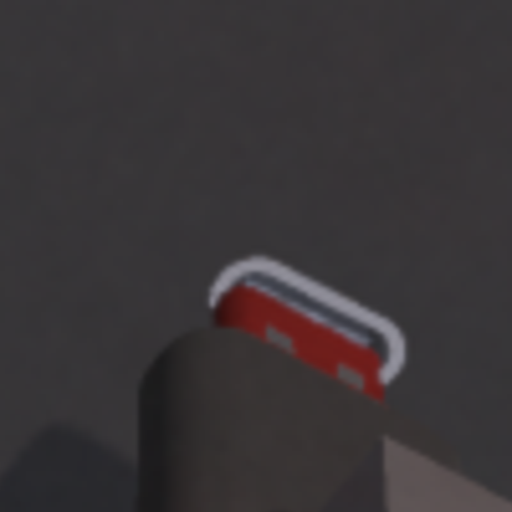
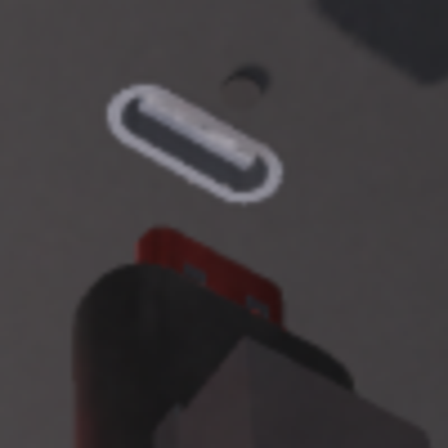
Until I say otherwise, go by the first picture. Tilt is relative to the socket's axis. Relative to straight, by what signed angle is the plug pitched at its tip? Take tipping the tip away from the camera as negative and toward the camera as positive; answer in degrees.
+4°
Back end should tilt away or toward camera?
toward
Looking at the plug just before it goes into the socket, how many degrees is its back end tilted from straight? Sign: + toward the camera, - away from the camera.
-4°
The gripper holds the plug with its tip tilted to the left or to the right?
The tip is tilted to the right.
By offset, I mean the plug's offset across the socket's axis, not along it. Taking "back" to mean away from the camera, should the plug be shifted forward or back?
back
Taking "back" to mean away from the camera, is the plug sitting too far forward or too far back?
too far forward
